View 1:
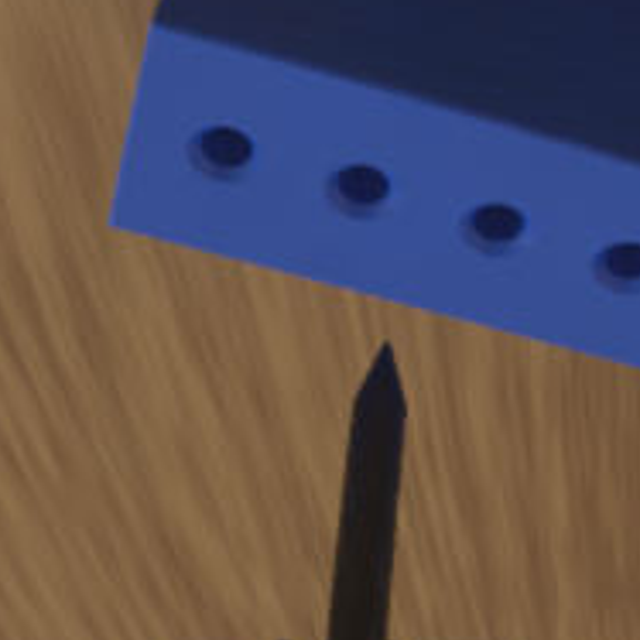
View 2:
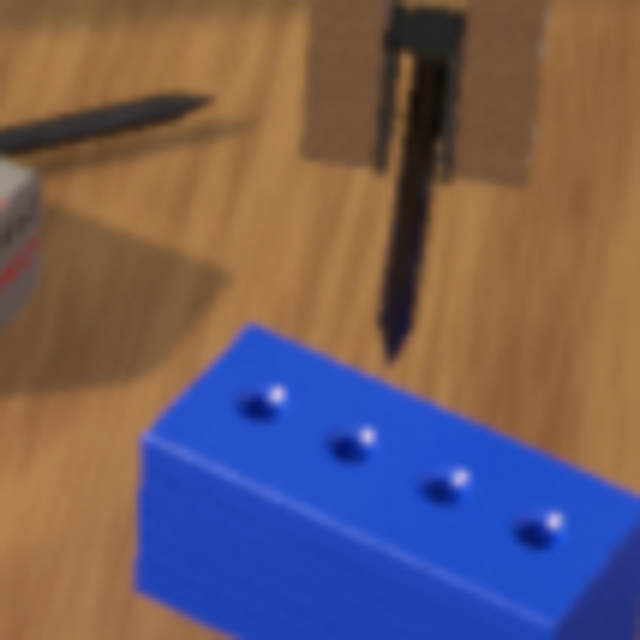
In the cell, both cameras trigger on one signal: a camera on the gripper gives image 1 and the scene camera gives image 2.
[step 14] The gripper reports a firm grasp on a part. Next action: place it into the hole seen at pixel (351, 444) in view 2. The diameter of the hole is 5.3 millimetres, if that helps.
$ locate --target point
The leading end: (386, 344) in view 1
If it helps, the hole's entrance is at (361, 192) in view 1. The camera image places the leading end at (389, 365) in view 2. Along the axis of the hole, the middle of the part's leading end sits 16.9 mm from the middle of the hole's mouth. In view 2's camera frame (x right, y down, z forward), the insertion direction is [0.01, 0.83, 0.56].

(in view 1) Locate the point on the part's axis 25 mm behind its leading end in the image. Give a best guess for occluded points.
(362, 574)
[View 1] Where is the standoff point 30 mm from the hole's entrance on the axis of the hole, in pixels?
(313, 439)
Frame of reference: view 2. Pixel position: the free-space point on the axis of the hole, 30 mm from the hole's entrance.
(365, 269)
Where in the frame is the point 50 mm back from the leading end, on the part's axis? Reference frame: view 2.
(432, 57)
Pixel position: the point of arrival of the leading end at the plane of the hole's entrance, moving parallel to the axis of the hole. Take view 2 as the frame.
(381, 463)
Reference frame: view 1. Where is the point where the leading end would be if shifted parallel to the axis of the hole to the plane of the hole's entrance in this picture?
(409, 212)
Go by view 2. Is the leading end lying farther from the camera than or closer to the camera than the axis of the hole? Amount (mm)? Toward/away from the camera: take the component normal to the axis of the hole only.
closer, 3 mm
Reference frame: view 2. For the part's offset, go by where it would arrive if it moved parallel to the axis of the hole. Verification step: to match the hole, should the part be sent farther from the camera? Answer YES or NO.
YES
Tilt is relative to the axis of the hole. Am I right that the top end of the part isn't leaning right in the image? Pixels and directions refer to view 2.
No
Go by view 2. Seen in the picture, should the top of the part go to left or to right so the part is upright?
left
